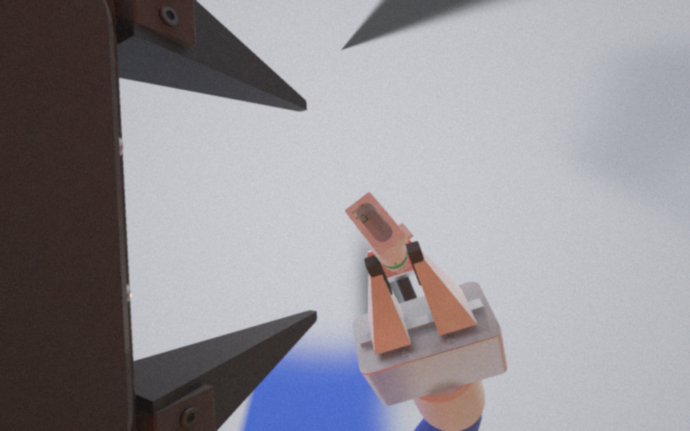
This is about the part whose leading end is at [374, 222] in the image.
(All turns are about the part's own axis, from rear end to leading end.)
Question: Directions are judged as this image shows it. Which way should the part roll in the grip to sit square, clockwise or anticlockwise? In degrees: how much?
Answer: 20° clockwise

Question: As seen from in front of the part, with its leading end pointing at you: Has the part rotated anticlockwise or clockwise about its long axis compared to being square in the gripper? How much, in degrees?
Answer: 20° anticlockwise
